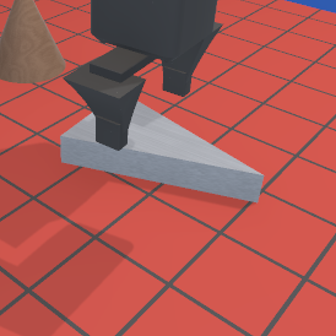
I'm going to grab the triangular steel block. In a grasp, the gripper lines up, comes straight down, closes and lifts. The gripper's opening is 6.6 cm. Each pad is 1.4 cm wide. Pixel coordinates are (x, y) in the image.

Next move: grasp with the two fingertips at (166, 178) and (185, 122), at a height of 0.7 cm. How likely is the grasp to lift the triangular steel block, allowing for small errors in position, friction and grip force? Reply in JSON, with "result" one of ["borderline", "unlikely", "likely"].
{"result": "borderline"}
